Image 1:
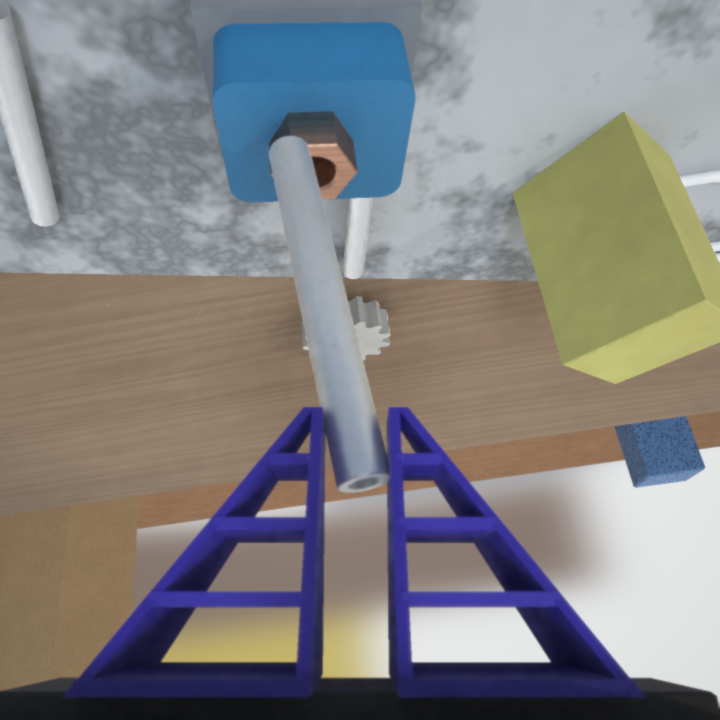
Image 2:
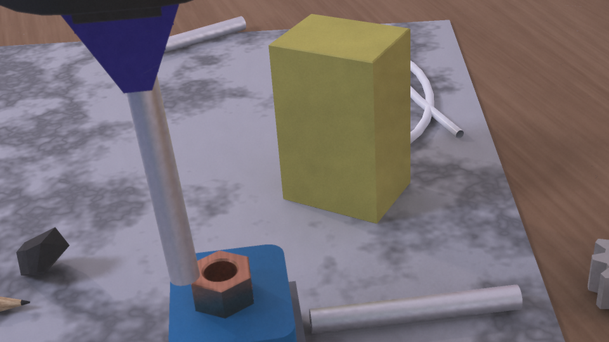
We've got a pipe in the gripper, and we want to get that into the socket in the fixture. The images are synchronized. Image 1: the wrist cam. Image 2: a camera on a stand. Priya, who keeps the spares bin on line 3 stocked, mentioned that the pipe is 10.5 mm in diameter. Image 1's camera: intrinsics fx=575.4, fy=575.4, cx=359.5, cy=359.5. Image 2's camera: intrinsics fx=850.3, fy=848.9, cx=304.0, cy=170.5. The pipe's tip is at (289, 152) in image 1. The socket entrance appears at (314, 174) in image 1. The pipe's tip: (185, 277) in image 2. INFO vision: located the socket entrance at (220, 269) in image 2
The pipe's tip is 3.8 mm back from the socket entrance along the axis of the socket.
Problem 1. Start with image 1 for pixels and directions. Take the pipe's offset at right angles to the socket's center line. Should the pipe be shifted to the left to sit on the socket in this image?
No
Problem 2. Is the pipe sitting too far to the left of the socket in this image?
Yes
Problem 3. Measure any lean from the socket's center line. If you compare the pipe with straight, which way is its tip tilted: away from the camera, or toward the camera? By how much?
Away from the camera, 3 degrees
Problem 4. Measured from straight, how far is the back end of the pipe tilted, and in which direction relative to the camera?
3°, toward the camera
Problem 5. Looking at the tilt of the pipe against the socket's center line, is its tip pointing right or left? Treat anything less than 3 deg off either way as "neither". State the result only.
left
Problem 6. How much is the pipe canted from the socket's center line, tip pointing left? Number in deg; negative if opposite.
6
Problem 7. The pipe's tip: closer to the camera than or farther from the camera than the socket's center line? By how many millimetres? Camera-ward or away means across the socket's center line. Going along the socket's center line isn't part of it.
closer, 12 mm
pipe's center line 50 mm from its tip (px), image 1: (326, 313)
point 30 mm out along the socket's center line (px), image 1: (323, 263)
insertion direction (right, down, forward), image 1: [-0.11, -0.89, 0.43]
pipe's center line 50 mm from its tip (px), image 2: (156, 147)
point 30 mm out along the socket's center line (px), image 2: (209, 200)
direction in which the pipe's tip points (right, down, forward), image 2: [0.13, 0.89, 0.44]
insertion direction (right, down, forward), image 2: [0.07, 0.85, 0.53]
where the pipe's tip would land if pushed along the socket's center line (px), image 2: (186, 285)
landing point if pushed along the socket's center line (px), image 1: (288, 141)
